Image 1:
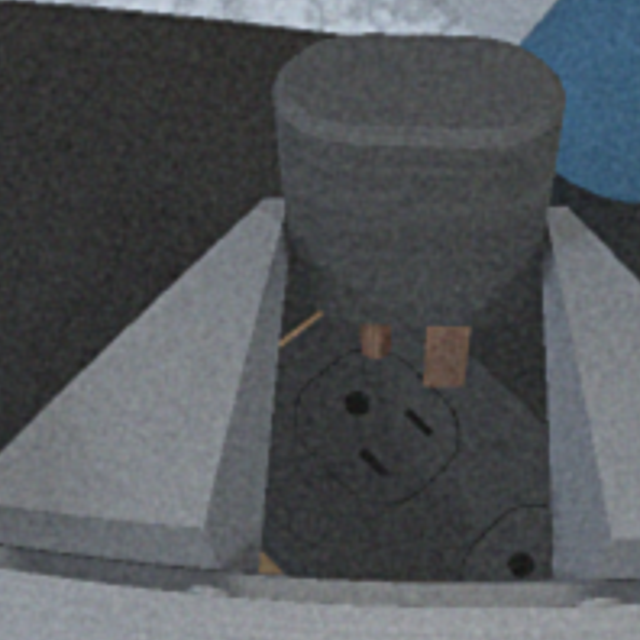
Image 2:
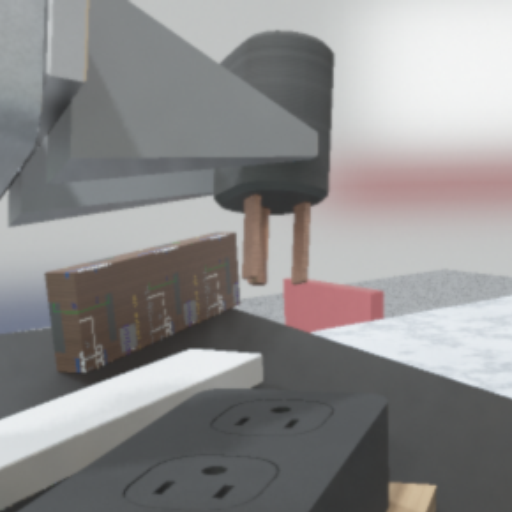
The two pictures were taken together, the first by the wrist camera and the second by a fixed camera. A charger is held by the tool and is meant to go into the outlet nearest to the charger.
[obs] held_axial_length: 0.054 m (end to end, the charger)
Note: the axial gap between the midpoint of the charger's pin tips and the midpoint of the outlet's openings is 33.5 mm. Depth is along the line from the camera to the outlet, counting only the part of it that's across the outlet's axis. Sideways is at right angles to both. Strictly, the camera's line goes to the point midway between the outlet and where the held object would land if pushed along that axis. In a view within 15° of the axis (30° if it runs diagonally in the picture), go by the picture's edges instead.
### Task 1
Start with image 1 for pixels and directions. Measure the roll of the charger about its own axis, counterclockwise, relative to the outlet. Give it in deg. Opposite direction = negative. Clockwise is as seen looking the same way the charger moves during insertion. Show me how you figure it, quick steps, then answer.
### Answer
Across its leading end, its midline runs from [362, 349] to [462, 351]
Matched to the outlet, that would run from [376, 323] to [450, 378]
So it's rolled about 42° counterclockwise
Final answer: 42
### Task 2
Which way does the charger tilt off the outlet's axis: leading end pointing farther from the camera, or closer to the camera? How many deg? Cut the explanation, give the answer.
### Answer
6° closer
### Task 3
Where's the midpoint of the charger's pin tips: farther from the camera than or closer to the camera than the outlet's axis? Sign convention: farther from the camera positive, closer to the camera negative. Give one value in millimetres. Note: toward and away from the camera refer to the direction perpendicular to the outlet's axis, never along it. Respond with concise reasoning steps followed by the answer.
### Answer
Image 1: leading end at [412, 350], outlet at [378, 423]
Image 2: leading end at [266, 283], outlet at [273, 416]
Let g be the gap along the axis, d the offset away from image 1's camera, and s the offset to the right in image 1
s ≈ -0.2 mm
In image 1 it looks 13.2 mm out along the axis: 0.39 g + 0.92 d = 13.2
In image 2 it looks 32.1 mm out along the axis: 0.96 g + 0.01 d - 0.29 s = 32.1
Solving: g = 33.4 mm, d = 0.2 mm
Final answer: 0.2
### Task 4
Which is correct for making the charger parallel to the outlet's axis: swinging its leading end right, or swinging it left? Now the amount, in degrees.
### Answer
14° left
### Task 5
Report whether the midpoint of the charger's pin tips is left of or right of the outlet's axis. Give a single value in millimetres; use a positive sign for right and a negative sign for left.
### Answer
-0.2
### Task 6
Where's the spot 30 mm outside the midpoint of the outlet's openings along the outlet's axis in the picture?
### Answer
[408, 360]
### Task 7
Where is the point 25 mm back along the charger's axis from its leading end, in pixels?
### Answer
[415, 244]
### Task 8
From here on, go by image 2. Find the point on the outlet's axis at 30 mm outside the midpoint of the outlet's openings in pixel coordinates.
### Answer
[267, 297]
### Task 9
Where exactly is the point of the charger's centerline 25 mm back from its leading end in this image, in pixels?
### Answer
[270, 178]
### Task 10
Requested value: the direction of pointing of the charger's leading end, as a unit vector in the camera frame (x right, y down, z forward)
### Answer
[-0.04, 1.00, 0.05]
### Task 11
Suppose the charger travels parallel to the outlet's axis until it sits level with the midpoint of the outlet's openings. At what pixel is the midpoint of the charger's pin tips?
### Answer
[273, 416]
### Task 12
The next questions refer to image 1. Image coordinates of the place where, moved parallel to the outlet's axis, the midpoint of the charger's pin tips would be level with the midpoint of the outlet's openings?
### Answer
[377, 423]
